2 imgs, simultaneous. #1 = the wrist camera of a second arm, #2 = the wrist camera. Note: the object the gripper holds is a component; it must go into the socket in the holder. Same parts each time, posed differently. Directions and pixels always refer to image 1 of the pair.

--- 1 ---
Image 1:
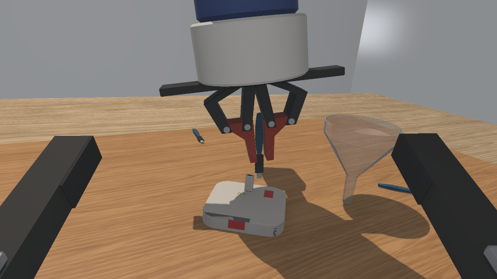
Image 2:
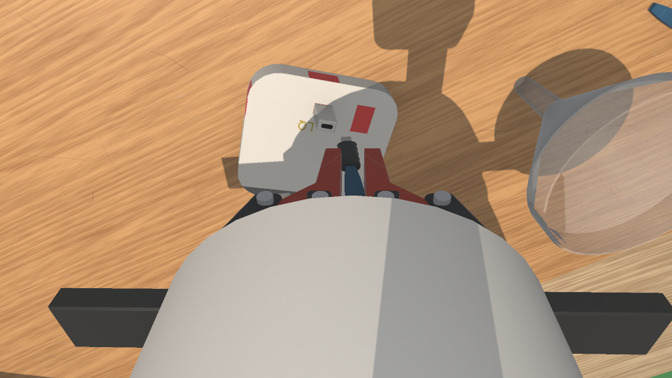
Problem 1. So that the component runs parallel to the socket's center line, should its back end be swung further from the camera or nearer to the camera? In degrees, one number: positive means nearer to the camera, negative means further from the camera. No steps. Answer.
0
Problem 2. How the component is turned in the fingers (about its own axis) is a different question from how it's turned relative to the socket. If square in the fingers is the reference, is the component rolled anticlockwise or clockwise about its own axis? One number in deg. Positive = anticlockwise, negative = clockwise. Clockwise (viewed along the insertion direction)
1
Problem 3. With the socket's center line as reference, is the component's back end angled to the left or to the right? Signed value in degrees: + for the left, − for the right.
5
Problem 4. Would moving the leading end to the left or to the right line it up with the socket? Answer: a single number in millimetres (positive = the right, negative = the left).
-8
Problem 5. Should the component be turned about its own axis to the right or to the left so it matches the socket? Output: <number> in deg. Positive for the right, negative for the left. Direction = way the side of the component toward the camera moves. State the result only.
-16
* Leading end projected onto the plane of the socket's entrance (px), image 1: (259, 178)

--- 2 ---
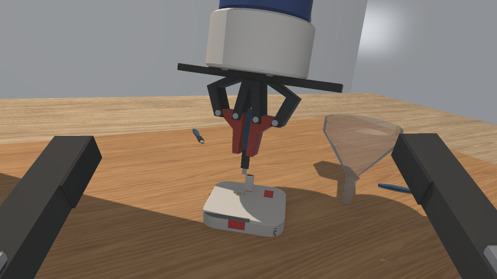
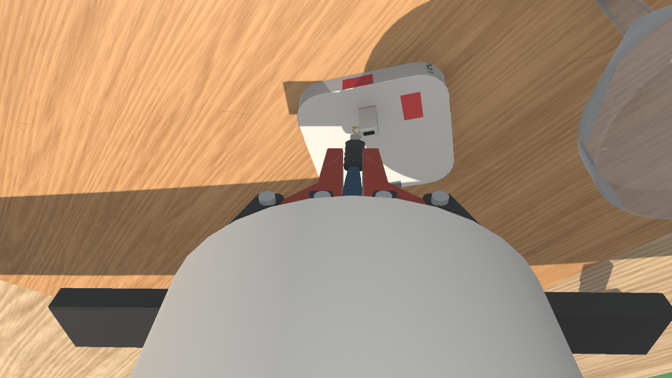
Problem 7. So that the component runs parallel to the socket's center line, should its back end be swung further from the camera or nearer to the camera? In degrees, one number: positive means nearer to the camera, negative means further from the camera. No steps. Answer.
7
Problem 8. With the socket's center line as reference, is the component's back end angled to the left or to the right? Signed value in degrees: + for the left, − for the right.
0
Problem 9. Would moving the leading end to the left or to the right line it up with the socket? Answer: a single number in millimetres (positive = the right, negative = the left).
5
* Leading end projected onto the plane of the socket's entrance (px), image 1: (244, 174)

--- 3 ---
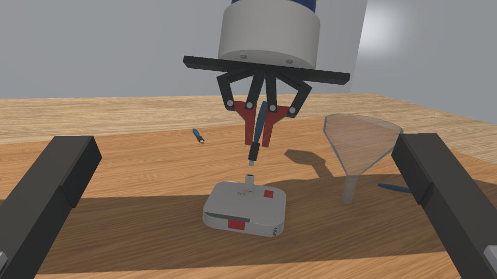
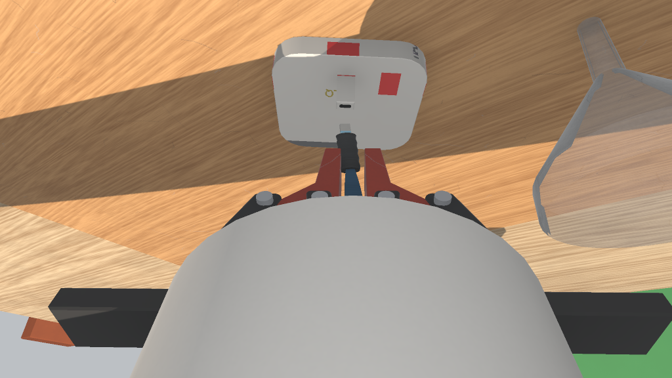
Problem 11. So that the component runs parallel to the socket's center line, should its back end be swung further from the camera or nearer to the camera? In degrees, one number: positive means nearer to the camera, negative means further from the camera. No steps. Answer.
2
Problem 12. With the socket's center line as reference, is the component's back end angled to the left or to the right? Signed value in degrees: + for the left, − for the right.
-7
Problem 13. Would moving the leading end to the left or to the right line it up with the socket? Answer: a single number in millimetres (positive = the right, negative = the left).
0
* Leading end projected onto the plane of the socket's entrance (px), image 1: (250, 175)
